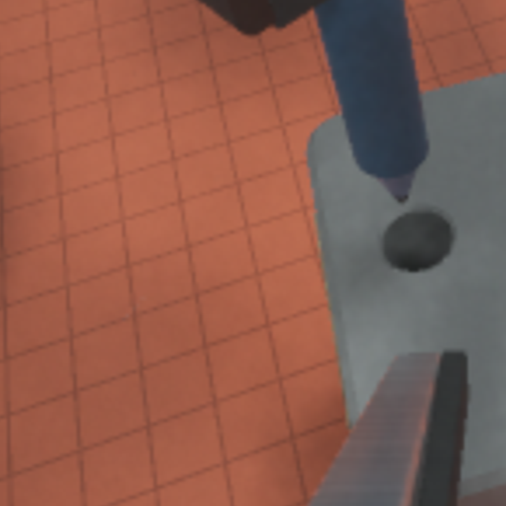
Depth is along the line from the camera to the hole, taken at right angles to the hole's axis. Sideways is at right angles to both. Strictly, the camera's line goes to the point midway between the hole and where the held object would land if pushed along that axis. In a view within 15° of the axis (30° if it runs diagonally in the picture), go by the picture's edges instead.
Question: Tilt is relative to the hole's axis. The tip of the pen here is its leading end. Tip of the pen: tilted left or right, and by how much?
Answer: Left by 3°
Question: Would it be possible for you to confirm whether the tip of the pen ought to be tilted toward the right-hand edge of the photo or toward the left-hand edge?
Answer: It ought to be tilted toward the right-hand edge.
